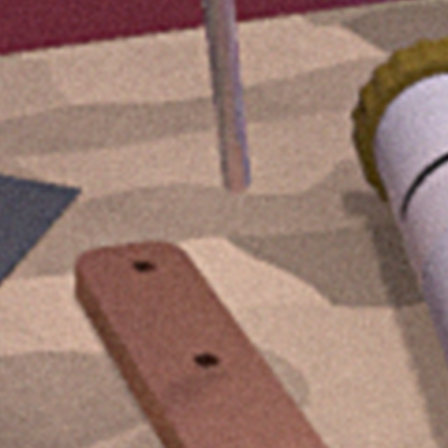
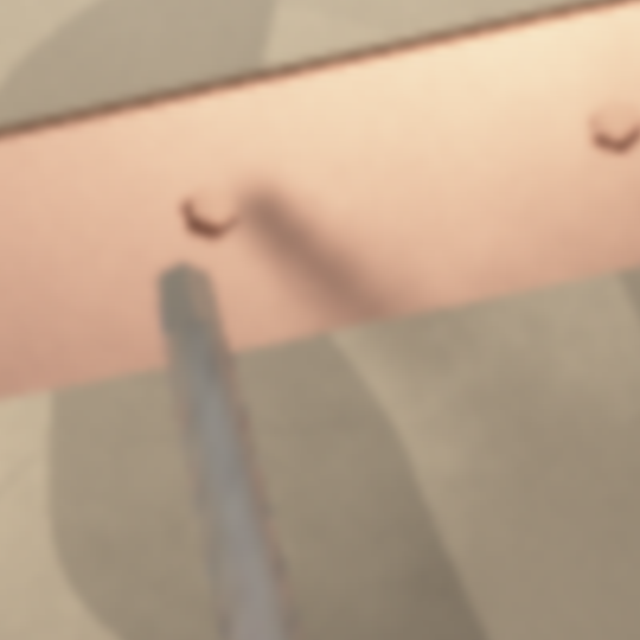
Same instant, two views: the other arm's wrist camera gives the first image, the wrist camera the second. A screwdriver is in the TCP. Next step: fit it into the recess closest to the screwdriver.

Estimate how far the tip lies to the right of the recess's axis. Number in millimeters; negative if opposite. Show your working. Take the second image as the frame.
Tip at (182, 287), recess at (208, 213)
Gap along the axis ≈ 33.7 mm
Pushed straight in, it lands at (227, 182)
Its miss has a component of 19.7 px right
Scale that way ≈ 11.67 px/mm
Offset = 19.7 / 11.67 = 1.7 mm
Answer: 1.7

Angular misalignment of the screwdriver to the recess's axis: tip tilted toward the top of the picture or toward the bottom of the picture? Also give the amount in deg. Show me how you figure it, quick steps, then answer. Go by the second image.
Tip at (182, 287)
30 mm back along its center line: (228, 492)
If it were straight, that would be at (128, 413)
The difference has a component of 85.2 px toward the bottom of the picture
At about 14.96 px/mm, that's 85.2 / 14.96 = 5.7 mm
Its rear end leans asin(5.7 / 30) = 11° that way, so its tip points toward the top of the picture
Answer: 11 degrees up

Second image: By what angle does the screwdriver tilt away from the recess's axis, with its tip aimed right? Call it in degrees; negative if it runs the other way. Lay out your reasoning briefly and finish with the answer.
Tip at (182, 287)
30 mm back along its center line: (228, 492)
If it were straight, that would be at (128, 413)
The difference has a component of 95.3 px right
At about 15.79 px/mm, that's 95.3 / 15.79 = 6.0 mm
Its rear end leans asin(6.0 / 30) = 12° that way, so its tip points left
Answer: -12

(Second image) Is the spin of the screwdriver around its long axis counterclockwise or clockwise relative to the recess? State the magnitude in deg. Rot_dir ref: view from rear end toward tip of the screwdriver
Can't tell exactly from this view: somewhere between 32 degrees clockwise and 3 degrees clockwise. I'd look again from closer, or from another side.

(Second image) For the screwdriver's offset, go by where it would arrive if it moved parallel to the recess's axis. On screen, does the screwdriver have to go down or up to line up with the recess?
Down
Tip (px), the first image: (237, 185)
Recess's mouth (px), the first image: (206, 360)
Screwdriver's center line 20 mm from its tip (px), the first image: (226, 80)
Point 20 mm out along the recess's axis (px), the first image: (214, 257)
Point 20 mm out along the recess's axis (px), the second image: (182, 273)
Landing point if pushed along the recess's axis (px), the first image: (222, 364)
